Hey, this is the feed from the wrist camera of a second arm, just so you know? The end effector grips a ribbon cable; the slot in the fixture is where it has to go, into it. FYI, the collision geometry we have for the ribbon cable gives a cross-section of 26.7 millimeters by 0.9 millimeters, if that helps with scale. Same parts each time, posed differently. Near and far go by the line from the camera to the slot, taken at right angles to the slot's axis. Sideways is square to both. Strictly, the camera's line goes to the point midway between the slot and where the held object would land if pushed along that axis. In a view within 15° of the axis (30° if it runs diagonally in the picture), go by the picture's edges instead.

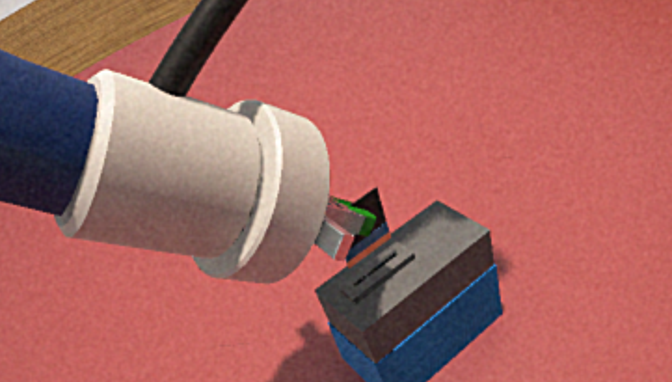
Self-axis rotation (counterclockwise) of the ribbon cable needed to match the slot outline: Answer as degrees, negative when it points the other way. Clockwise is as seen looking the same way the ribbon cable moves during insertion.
0

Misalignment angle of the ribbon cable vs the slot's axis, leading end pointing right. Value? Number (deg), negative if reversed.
0

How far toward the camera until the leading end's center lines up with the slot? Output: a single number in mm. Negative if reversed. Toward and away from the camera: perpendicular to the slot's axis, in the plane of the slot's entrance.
0.0

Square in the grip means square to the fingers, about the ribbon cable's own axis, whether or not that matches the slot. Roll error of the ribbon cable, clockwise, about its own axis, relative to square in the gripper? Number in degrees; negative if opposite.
0

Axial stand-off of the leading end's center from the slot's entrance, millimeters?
11.8 mm

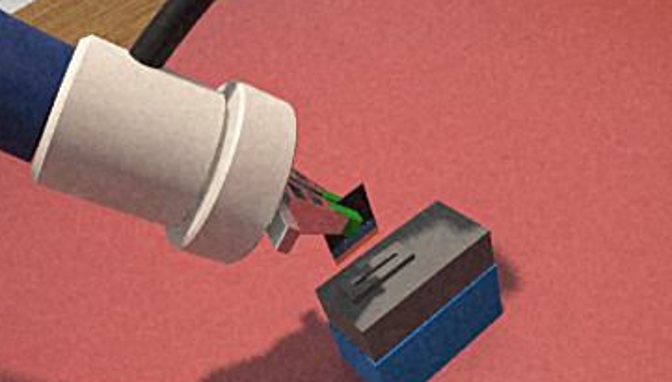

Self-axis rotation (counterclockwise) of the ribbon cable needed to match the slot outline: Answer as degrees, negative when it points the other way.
-1

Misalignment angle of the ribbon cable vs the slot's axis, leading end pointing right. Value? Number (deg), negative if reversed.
1

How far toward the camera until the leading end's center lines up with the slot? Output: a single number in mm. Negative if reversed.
-2.2

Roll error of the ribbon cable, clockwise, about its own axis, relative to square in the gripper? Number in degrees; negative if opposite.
-15

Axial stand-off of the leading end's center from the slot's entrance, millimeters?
18.6 mm

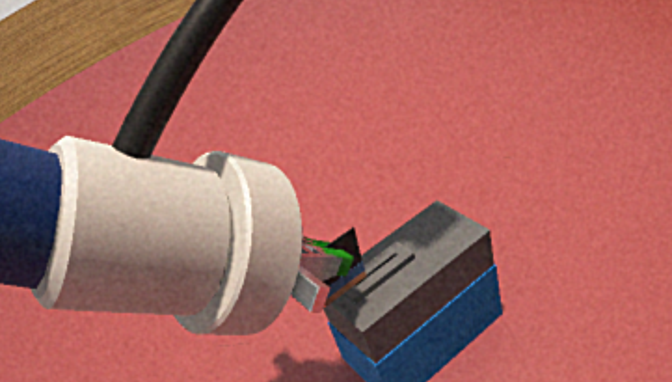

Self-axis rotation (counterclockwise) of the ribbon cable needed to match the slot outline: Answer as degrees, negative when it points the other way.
-3

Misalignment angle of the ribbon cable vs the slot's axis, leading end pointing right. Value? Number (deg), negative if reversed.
-4

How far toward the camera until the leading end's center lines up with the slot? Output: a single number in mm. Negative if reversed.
-9.4

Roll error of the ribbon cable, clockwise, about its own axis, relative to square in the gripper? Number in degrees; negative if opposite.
0

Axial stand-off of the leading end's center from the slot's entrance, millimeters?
2.2 mm
